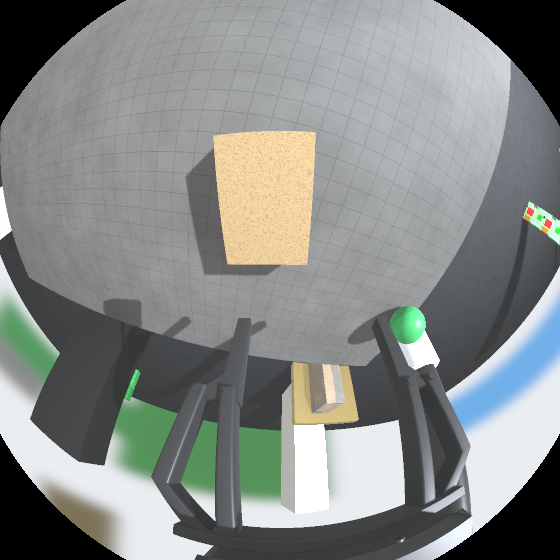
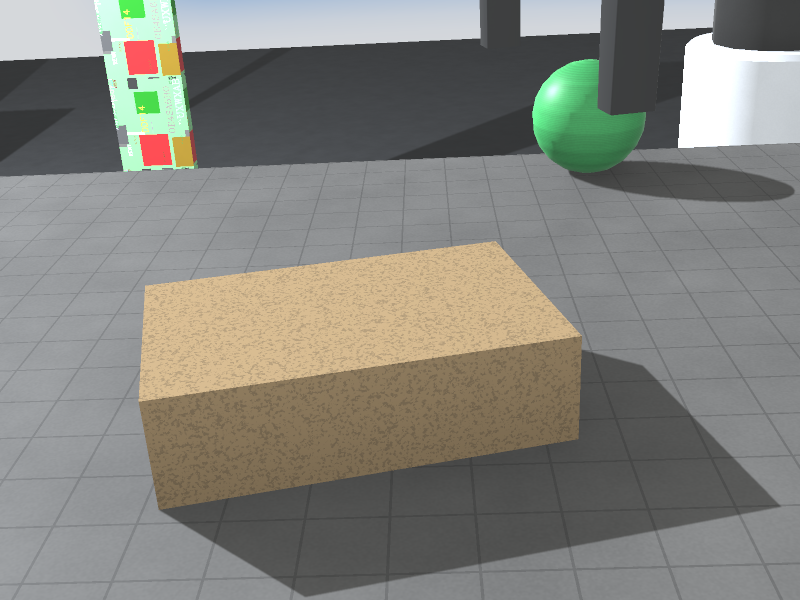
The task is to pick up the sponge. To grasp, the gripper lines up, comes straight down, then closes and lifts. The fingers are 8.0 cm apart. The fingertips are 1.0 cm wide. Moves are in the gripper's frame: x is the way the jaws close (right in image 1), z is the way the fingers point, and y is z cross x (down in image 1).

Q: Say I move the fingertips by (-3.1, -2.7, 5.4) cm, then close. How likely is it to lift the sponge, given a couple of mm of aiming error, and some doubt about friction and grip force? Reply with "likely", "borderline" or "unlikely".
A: likely

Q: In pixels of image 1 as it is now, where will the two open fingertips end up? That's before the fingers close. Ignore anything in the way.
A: (218, 244) and (322, 246)

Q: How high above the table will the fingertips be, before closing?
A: 1.4 cm
